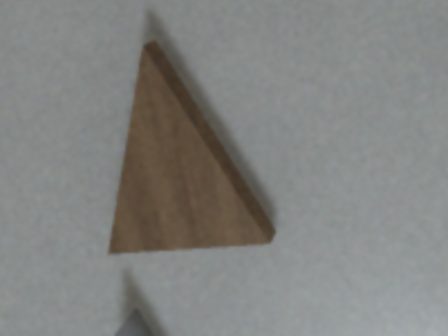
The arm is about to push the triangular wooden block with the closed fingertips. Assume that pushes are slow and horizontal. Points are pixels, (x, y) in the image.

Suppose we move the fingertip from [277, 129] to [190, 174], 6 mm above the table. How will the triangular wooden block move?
It slides along with almost no turn.

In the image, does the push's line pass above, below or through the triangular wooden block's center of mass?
Through it

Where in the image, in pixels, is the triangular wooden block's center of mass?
[179, 180]

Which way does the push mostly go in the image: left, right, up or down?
left
